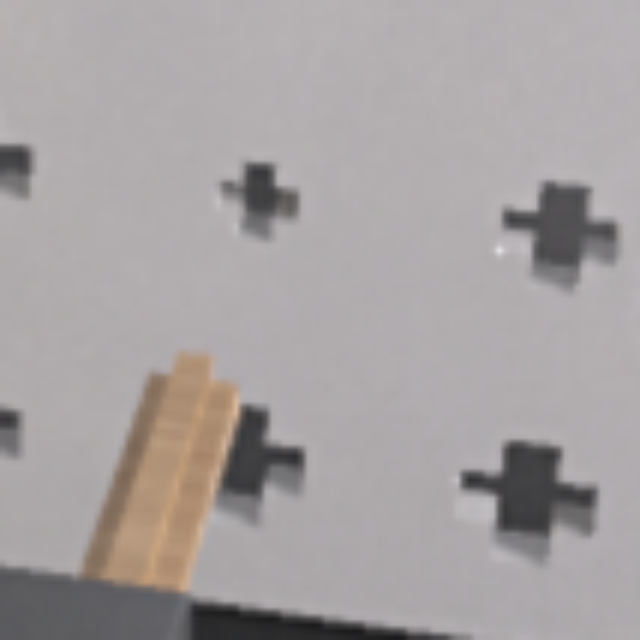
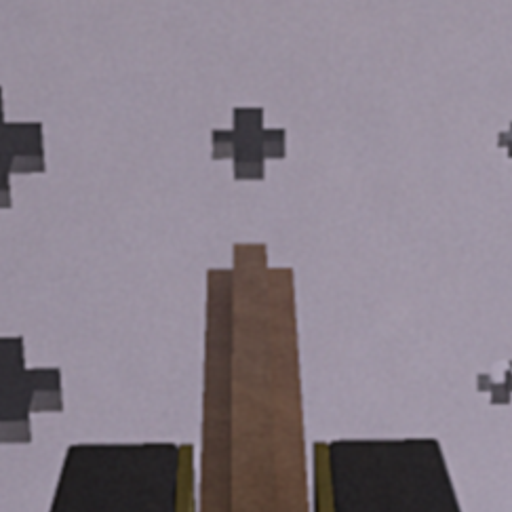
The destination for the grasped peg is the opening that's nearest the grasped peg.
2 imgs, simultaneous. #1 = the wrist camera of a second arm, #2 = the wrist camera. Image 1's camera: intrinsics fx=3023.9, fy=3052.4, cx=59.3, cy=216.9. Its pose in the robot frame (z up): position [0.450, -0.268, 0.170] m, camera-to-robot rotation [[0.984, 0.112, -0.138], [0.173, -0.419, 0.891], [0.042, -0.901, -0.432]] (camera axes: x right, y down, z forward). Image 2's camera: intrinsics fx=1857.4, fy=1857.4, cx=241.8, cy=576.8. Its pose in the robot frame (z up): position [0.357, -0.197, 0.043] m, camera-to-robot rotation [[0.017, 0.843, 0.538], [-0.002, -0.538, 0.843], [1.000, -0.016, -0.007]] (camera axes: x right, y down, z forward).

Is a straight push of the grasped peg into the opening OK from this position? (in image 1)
Yes. It's lined up and straight, so guide it straight in.
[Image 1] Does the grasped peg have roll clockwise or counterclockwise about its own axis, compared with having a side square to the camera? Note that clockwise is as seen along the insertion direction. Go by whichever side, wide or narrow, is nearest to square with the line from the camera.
Counterclockwise
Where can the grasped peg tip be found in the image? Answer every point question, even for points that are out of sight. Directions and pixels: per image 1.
(194, 391)
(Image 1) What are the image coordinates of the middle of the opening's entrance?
(256, 201)
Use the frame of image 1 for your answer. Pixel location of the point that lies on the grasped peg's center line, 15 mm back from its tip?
(167, 476)
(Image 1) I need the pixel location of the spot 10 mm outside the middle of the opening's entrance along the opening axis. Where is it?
(242, 244)
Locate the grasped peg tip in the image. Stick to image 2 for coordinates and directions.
(250, 282)
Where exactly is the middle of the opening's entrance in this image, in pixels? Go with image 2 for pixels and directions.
(248, 144)
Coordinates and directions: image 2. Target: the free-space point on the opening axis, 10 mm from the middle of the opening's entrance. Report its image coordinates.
(248, 174)
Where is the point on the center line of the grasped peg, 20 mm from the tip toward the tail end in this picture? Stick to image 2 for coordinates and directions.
(251, 374)
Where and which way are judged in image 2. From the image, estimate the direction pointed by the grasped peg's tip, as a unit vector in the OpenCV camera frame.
[0.00, -0.52, 0.85]
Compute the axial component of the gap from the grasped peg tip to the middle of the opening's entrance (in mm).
40
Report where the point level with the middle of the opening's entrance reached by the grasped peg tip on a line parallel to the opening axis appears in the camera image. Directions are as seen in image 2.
(248, 143)
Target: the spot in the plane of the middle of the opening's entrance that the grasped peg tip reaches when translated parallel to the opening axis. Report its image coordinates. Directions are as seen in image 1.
(255, 201)
